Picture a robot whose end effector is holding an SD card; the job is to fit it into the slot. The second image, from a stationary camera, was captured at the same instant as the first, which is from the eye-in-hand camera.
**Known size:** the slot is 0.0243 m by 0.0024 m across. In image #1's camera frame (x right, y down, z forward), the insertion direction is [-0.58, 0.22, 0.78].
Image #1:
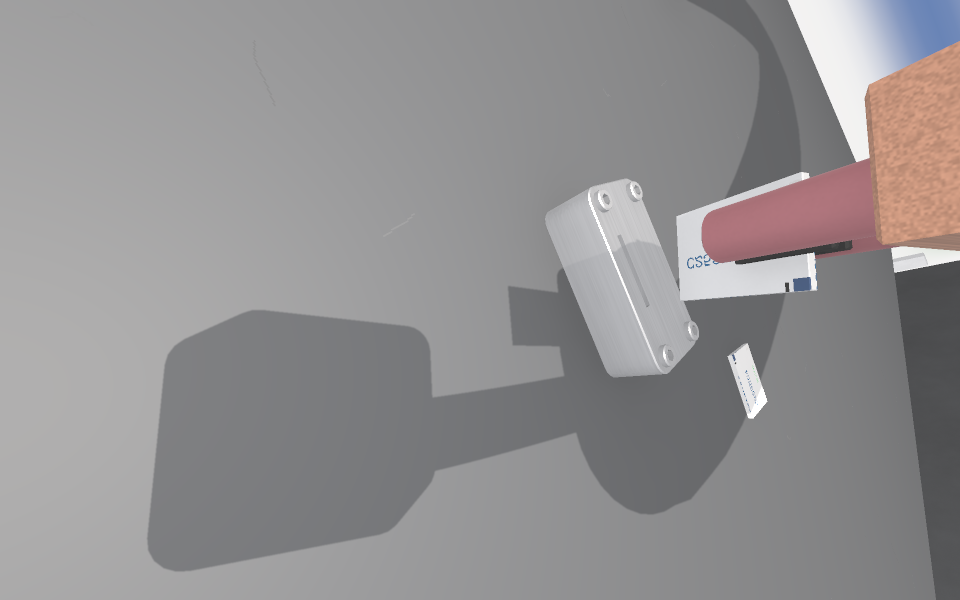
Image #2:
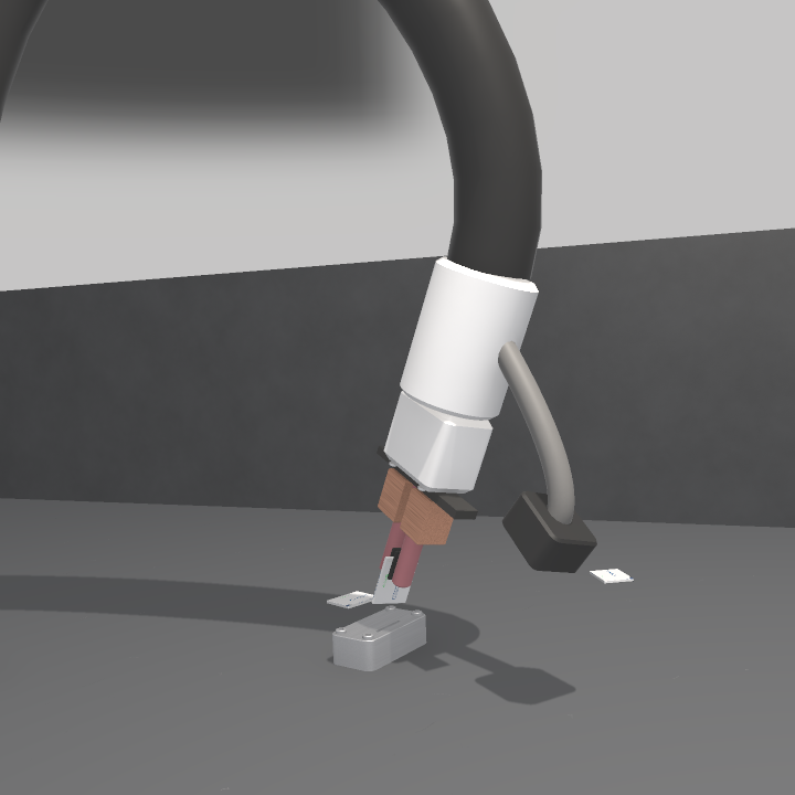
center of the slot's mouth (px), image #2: (388, 626)
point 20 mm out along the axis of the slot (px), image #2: (386, 594)
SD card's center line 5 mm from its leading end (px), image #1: (695, 255)
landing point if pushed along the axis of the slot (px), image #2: (389, 626)

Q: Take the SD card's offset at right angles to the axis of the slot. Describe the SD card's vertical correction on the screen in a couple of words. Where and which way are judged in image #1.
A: Move it up
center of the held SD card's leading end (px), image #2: (388, 602)
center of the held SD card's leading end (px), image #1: (680, 258)
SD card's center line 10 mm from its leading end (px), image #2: (392, 588)

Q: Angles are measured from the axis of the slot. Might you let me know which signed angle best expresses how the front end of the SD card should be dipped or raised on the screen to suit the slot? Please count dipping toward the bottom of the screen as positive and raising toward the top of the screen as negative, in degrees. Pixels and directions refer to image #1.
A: +4°

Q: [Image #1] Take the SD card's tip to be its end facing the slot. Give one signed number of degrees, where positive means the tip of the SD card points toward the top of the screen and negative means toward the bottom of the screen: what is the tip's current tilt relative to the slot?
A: 4

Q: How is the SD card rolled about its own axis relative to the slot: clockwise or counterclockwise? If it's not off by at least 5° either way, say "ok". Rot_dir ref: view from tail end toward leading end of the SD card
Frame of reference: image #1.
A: clockwise

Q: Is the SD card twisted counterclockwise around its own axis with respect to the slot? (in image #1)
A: no

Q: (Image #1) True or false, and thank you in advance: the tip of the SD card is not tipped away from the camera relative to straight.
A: False
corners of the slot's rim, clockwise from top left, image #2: (374, 631), (397, 620), (400, 621), (377, 632)
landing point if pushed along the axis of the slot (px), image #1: (633, 273)
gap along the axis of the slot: 15 mm
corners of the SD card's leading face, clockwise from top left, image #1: (675, 216), (681, 217), (685, 300), (679, 300)
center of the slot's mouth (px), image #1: (633, 270)
